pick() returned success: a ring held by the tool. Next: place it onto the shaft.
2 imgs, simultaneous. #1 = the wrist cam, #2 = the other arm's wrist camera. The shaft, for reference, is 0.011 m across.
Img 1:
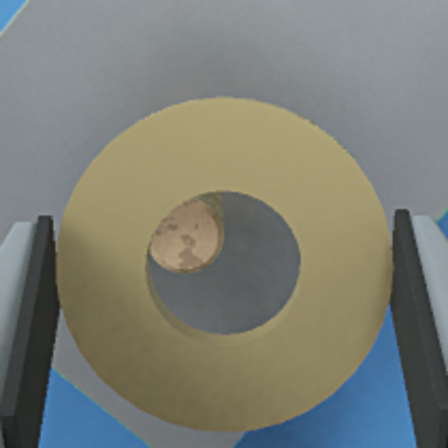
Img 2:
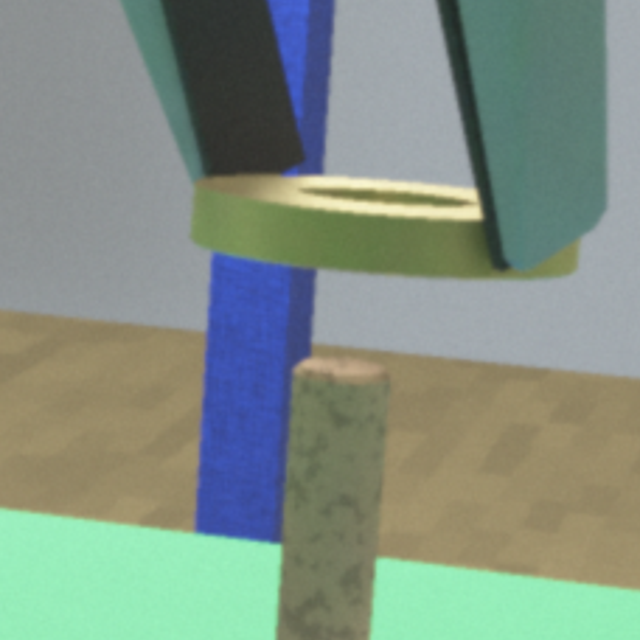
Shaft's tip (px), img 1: (184, 236)
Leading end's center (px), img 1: (224, 260)
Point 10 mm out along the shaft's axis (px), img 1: (183, 251)
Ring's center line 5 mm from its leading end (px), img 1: (223, 267)
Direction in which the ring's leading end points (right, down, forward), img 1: [0.03, -0.16, 0.99]
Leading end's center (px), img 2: (382, 254)
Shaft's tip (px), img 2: (342, 366)
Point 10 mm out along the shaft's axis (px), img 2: (348, 279)
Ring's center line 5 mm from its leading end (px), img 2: (386, 209)
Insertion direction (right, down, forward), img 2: [-0.05, 0.97, 0.23]
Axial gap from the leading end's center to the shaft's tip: 0.014 m
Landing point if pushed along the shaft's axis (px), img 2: (373, 376)
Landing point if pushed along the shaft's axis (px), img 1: (223, 239)
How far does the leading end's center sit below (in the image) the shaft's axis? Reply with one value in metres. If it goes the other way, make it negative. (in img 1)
0.000
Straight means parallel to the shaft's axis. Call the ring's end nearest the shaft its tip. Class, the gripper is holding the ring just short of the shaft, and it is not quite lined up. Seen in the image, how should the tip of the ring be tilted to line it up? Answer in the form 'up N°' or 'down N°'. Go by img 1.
up 3°
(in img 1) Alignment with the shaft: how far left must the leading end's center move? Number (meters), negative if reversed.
0.005
